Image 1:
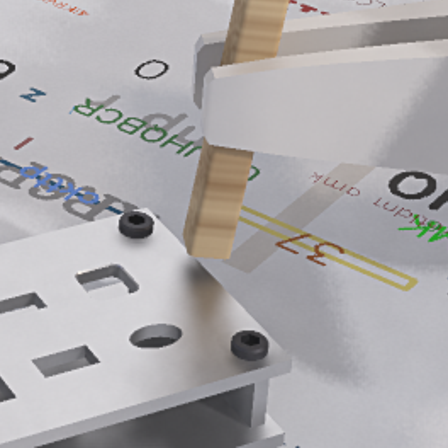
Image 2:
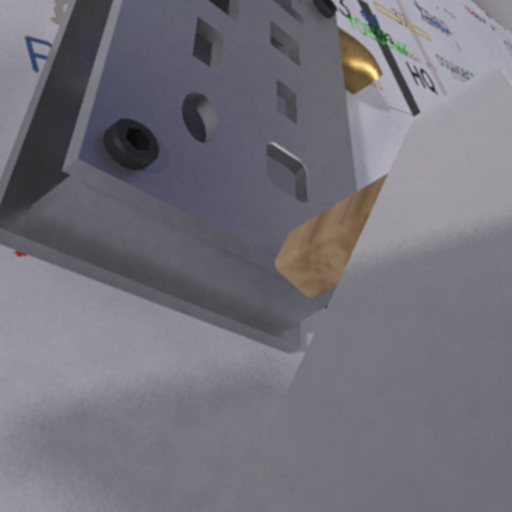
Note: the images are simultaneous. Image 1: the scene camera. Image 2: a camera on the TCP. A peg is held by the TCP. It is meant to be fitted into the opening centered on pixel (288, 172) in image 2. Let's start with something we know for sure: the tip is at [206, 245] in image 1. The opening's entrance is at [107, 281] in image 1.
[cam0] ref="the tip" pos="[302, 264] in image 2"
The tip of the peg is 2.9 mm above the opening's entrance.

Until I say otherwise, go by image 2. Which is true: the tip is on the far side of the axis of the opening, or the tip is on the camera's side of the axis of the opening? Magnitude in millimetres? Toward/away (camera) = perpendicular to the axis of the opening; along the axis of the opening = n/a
15.7 mm to the camera's side
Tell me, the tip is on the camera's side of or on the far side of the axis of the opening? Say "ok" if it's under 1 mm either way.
camera's side
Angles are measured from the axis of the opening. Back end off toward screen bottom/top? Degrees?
Toward screen bottom, 2°
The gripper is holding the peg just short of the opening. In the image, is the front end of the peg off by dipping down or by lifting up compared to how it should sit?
up
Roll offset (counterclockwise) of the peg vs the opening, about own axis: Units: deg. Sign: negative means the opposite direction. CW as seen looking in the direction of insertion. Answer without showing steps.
-22
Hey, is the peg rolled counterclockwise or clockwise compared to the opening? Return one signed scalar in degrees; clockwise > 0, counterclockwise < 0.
22
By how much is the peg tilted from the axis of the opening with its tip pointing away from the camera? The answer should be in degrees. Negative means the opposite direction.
7
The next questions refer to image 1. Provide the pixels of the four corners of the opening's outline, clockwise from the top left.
[72, 274], [117, 262], [141, 289], [96, 301]
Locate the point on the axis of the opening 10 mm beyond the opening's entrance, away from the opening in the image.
[110, 235]
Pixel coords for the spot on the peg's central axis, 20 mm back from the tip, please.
[226, 153]
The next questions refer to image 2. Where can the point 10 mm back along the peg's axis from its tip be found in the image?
[352, 235]
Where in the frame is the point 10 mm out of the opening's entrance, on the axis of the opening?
[333, 141]
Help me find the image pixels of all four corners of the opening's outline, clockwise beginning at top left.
[267, 139], [306, 165], [309, 205], [267, 180]
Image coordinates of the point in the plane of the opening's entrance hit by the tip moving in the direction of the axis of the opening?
[287, 273]
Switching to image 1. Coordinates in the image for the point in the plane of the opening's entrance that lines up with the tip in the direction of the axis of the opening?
[204, 258]
